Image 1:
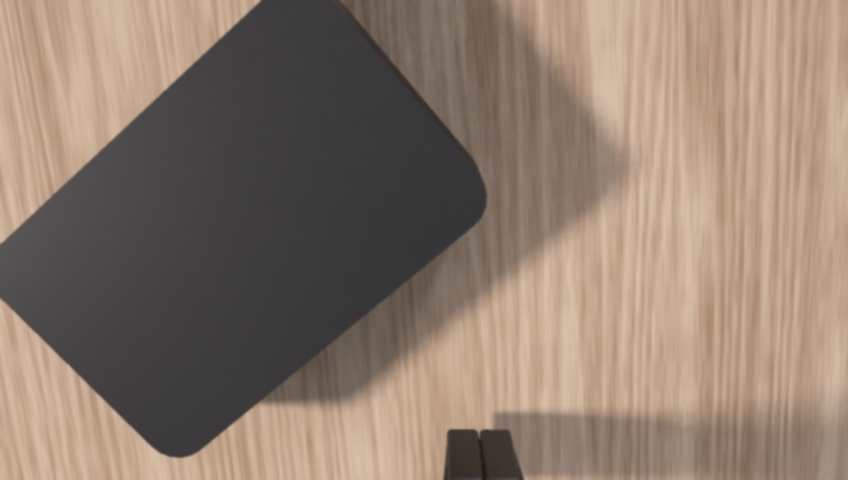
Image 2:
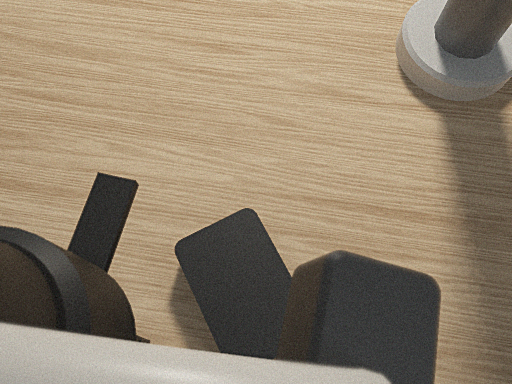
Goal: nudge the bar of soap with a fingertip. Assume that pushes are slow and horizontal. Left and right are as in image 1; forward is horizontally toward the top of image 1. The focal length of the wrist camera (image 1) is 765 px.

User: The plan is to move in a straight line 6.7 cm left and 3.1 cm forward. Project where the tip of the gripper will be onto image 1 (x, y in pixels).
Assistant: [166, 327]

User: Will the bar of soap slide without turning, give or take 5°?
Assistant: No
